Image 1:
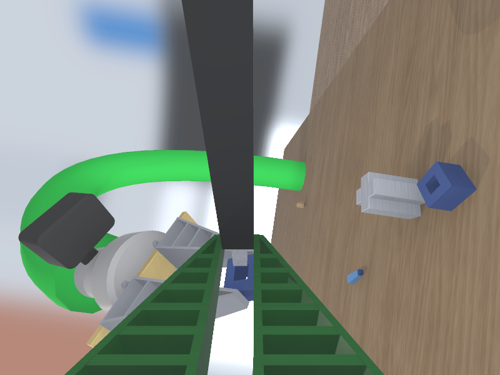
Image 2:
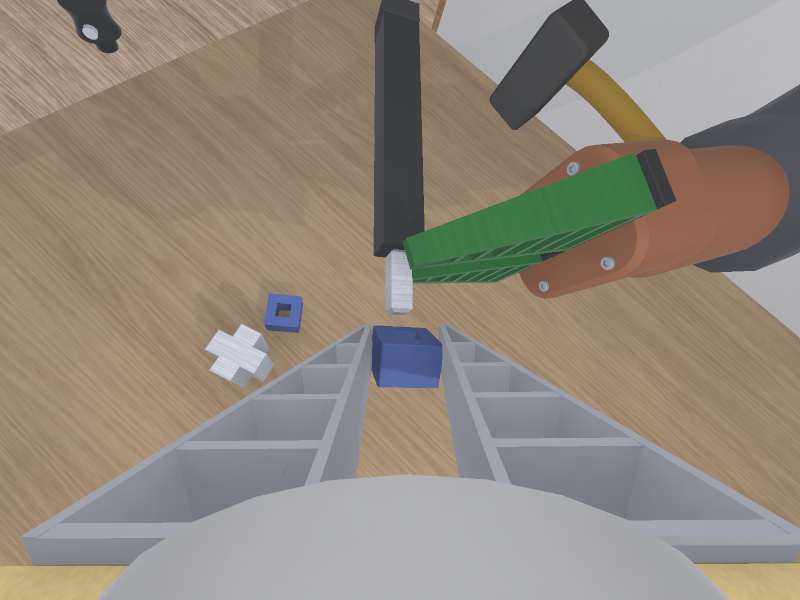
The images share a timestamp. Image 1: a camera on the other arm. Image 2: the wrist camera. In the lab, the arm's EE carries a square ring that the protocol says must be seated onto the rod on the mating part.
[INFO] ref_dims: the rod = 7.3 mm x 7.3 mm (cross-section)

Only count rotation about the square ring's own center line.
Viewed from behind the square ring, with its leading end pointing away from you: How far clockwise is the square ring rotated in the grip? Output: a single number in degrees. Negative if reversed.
13.5

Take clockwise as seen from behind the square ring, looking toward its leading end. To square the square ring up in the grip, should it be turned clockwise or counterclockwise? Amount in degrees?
13.5° counterclockwise

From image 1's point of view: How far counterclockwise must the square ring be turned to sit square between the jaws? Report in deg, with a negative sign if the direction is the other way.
-13.5
